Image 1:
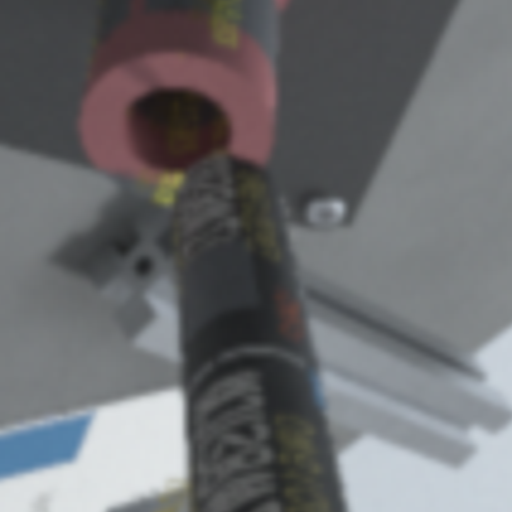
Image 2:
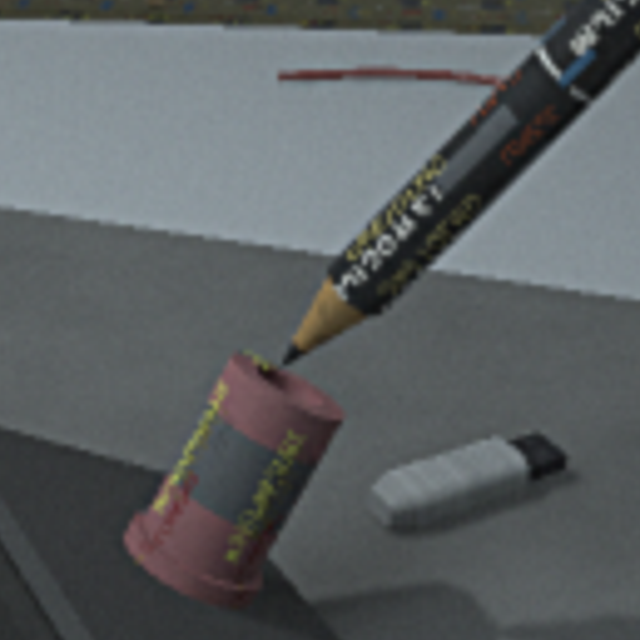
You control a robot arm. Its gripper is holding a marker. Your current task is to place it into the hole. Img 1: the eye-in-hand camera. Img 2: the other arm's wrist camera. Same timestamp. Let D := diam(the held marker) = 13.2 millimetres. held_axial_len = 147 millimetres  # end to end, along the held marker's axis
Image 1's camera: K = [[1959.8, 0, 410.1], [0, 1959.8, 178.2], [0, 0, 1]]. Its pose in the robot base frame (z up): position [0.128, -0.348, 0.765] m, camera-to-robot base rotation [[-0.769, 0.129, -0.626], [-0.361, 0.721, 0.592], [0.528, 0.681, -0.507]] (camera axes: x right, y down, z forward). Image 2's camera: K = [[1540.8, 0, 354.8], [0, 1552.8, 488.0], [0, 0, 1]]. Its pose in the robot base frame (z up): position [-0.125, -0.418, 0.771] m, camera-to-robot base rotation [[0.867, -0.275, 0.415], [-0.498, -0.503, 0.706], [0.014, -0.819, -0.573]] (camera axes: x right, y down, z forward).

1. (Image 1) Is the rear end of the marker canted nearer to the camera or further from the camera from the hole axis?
Nearer

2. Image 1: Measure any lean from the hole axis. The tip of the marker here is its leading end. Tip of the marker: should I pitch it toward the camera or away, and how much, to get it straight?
Toward, 21°
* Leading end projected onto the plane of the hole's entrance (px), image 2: (273, 383)
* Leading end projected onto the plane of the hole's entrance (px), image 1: (222, 129)
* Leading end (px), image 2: (284, 362)

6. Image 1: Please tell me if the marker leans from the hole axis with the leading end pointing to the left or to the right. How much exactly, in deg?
3° left
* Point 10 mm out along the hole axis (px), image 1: (171, 180)
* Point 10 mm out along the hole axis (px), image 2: (313, 340)
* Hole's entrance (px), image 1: (176, 130)
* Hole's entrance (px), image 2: (289, 385)
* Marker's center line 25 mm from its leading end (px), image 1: (229, 221)
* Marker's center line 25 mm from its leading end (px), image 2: (371, 273)
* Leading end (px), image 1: (220, 152)

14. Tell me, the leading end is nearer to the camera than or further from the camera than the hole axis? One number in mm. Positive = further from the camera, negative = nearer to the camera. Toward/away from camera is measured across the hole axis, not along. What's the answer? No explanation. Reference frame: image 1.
-1.0

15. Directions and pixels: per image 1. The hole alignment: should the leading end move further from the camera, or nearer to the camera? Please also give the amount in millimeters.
1.0 mm further

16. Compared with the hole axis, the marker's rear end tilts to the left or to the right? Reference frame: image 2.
Right

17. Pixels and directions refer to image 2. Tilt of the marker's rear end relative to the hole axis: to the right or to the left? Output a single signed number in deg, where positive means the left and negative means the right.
-14
